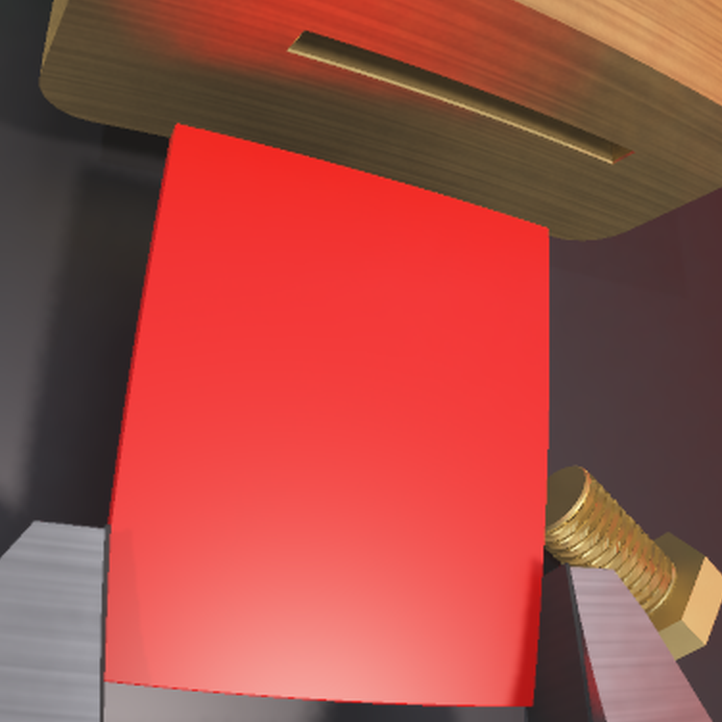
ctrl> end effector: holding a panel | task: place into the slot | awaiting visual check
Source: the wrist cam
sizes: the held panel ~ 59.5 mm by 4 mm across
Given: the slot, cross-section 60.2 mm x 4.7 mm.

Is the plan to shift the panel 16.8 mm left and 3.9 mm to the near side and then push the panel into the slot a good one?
No. That move goes the wrong way. Tilt the panel's rear end 5 degrees right and 3 degrees to the far side, pivoting on its leading end. Twist it 7 degrees clockwise, as seen from its rear end. Shift the panel 16.8 mm right and 3.9 mm to the near side. Then slide it straight in.

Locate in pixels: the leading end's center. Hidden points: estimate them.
(372, 181)

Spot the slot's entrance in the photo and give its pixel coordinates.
(482, 102)

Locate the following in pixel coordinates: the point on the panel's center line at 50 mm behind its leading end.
(345, 525)

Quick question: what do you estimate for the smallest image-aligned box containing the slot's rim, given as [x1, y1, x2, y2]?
[289, 31, 633, 163]

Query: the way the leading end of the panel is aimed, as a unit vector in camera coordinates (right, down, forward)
[0.10, -0.96, 0.25]

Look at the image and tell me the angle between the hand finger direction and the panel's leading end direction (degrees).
17 degrees

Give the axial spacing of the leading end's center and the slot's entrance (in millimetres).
10.3 mm

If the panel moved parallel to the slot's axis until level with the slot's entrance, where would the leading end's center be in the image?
(370, 121)
